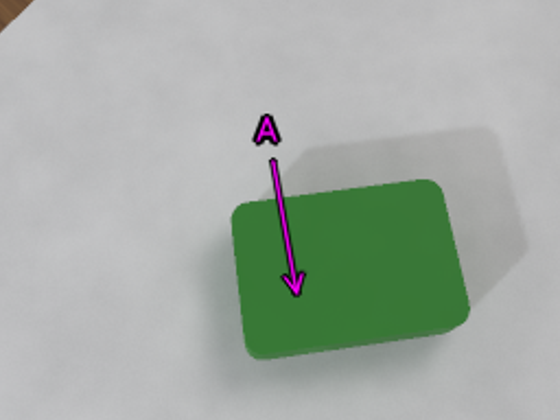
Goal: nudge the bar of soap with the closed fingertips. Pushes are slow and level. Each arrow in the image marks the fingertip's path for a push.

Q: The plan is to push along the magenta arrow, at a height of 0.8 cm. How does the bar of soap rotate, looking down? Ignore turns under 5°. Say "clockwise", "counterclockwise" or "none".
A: counterclockwise

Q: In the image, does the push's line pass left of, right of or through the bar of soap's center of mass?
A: Left of it

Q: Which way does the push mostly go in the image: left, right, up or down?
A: down

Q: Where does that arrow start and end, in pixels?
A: From [272, 160] to [296, 292]
